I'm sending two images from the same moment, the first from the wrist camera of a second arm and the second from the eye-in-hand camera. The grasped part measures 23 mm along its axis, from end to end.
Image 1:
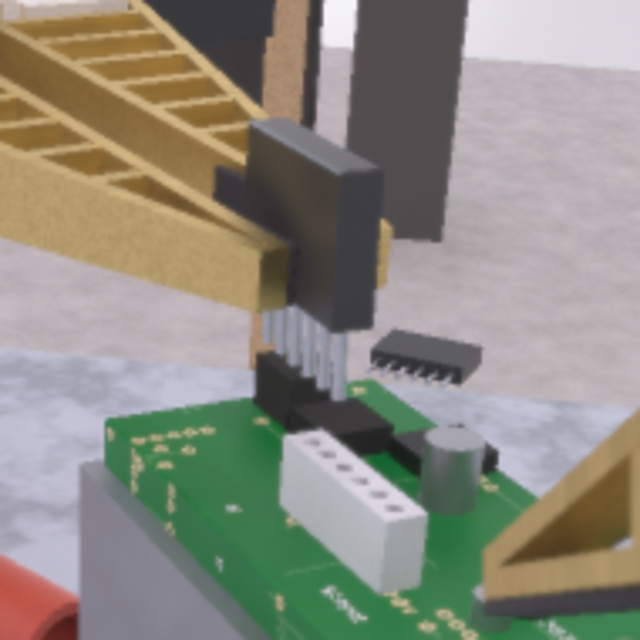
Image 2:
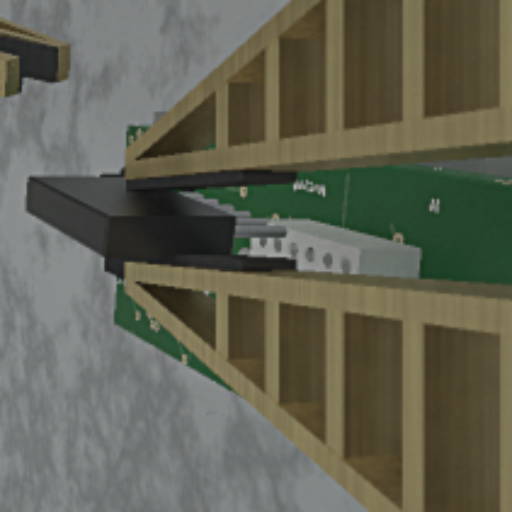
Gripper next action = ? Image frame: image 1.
Turn the grasped part 4° anticlockwise, as seen from its tail end. Shift the grasped part 6.2 mm to the right. Then slide it straight in.

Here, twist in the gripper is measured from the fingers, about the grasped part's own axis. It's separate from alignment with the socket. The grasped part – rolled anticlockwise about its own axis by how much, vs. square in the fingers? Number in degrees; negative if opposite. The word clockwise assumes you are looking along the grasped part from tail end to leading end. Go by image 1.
-13
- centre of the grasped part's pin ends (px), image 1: (301, 369)
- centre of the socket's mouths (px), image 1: (353, 473)
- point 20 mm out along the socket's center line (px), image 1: (369, 292)
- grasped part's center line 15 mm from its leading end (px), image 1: (309, 224)
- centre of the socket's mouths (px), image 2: (300, 252)
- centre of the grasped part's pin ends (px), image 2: (239, 214)
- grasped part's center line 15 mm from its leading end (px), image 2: (125, 213)
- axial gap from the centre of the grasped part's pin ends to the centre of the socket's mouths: 11.3 mm
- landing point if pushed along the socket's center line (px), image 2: (320, 214)
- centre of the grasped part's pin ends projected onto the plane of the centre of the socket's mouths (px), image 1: (294, 468)
